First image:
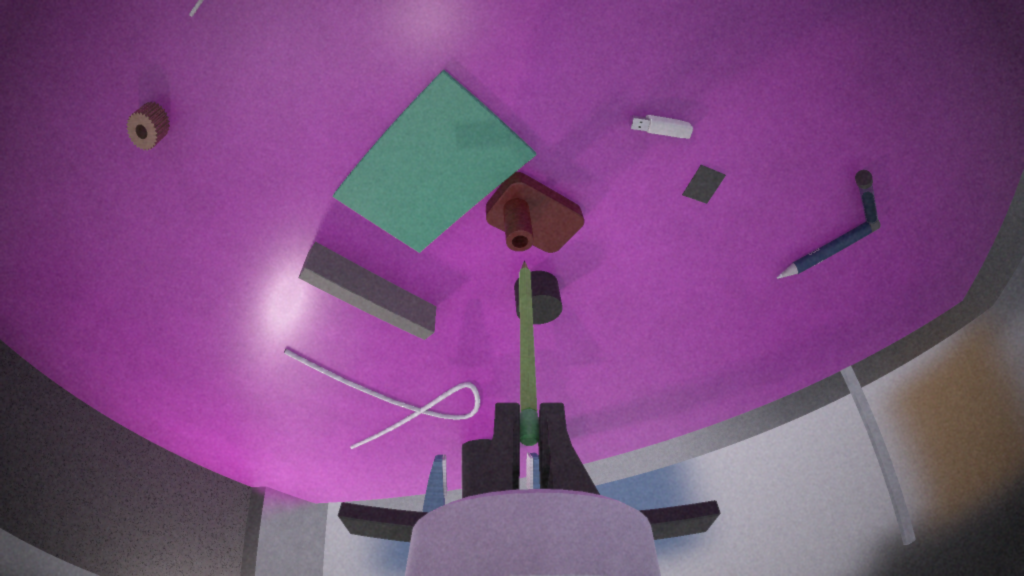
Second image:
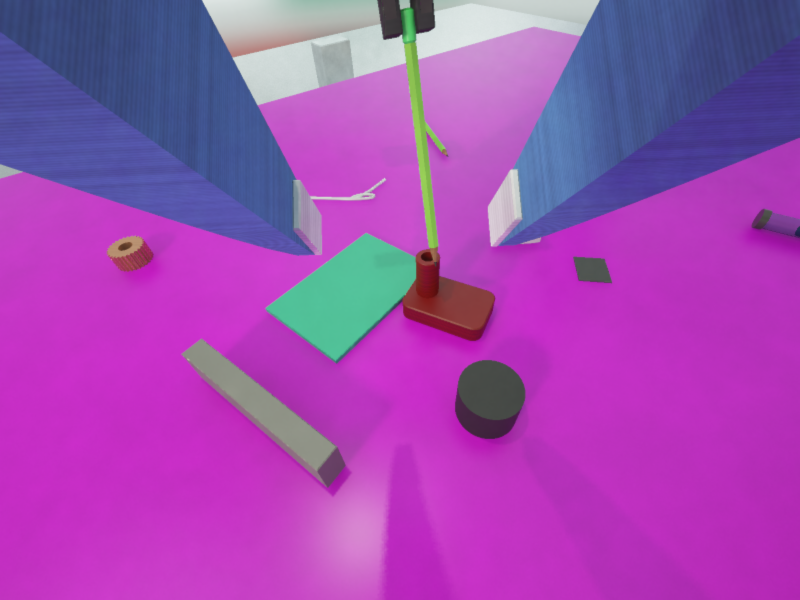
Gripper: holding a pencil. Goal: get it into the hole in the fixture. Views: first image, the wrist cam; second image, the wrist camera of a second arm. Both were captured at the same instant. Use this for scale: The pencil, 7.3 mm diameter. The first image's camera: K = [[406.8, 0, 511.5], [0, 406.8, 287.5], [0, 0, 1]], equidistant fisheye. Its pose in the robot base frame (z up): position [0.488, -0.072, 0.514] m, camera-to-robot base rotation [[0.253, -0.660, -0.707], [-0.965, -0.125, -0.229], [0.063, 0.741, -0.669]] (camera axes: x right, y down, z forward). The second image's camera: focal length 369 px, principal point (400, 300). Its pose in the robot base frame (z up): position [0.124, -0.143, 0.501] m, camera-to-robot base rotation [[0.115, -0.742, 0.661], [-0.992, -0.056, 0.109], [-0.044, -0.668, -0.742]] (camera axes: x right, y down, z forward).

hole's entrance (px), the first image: (520, 241)
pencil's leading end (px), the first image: (524, 261)
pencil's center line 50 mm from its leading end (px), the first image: (525, 303)
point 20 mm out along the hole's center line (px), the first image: (522, 263)
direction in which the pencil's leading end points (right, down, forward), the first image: [0.01, -0.52, 0.86]
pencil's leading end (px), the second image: (435, 266)
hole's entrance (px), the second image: (427, 256)
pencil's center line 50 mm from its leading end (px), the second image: (427, 195)
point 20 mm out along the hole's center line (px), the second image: (428, 234)
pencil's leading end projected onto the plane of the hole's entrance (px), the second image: (435, 269)
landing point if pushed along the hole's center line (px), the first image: (524, 257)

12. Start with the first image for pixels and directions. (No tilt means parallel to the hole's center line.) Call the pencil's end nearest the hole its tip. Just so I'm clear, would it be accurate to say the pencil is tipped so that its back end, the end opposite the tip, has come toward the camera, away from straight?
Yes

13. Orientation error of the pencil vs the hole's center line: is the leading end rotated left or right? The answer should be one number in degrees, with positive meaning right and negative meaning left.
2

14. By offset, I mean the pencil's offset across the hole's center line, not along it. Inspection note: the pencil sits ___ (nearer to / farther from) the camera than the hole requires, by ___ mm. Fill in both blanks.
Farther from, 14.4 mm

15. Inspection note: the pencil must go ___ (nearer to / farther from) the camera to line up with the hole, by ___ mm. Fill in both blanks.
Nearer to, 14.4 mm

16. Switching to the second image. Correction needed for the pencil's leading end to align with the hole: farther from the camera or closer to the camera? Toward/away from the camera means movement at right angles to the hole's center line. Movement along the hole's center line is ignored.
farther
